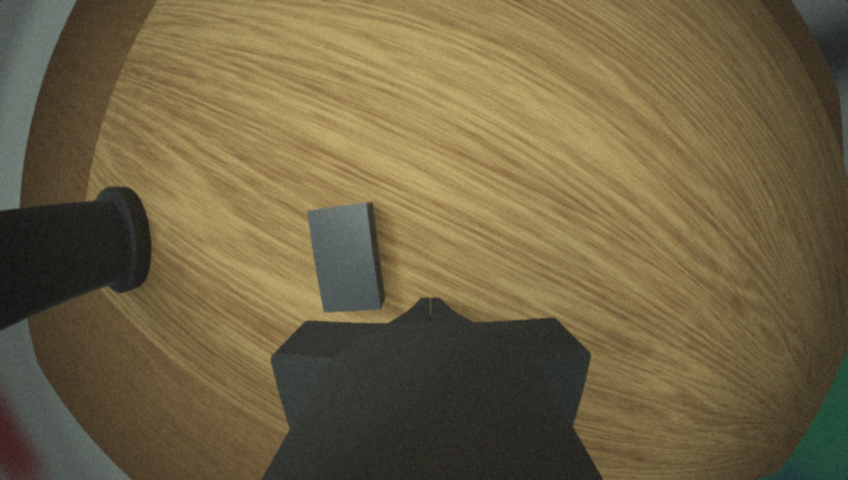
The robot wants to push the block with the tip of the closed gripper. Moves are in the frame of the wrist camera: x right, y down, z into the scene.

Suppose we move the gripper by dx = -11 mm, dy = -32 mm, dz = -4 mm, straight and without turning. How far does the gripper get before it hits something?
All the way
